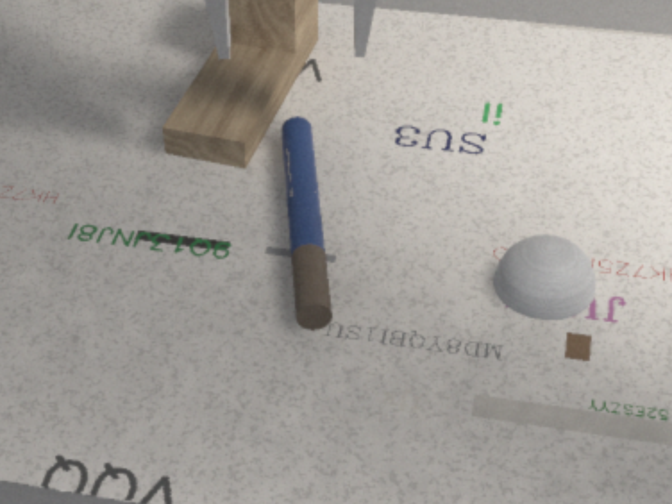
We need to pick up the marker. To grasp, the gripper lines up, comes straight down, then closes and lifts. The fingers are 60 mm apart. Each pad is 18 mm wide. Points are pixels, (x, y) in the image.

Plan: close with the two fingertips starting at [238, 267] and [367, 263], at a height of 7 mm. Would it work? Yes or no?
Yes
